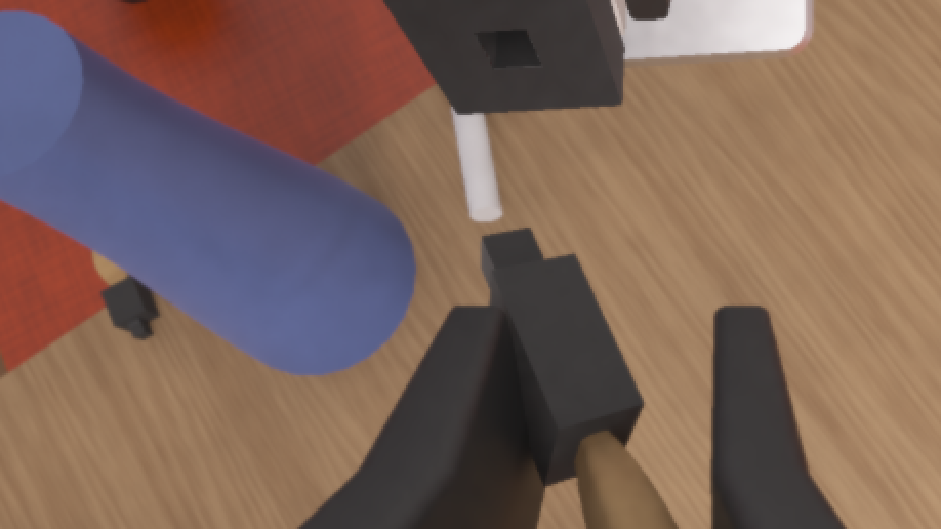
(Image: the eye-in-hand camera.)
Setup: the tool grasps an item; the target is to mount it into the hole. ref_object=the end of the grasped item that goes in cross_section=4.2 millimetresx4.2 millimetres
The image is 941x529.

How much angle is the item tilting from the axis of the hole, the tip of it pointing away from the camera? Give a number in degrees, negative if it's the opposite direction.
10.4
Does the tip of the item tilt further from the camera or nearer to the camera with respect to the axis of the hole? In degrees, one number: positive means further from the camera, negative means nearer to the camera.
10.4
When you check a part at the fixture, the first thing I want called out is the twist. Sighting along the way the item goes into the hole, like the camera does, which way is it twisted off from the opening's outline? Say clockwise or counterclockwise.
clockwise
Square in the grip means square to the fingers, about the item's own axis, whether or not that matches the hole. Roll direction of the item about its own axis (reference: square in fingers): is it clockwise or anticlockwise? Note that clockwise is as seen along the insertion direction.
Clockwise
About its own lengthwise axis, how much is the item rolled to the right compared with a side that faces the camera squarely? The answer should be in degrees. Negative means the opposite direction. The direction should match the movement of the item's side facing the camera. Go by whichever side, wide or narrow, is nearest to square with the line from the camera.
16.4
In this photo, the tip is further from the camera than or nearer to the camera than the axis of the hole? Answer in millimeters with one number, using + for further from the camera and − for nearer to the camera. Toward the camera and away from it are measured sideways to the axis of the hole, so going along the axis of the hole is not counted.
2.4
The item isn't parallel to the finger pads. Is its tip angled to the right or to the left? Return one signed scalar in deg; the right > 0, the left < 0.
-25.2
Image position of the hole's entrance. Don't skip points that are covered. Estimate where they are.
[509, 50]
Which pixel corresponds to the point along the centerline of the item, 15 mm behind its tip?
[568, 394]
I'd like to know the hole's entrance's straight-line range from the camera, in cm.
8.1 cm
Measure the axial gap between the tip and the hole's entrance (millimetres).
18.1
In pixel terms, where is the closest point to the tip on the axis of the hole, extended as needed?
[492, 231]
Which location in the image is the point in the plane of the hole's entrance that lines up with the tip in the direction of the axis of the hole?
[519, 70]
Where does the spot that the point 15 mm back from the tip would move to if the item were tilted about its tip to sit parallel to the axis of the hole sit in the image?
[489, 413]
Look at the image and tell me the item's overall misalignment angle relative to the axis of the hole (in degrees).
25.2
